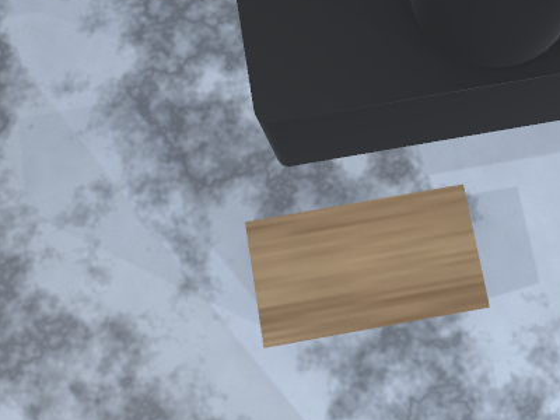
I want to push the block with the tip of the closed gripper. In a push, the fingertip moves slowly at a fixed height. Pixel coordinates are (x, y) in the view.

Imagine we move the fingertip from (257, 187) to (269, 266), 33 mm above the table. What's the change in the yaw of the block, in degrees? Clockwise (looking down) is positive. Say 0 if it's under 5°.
-20
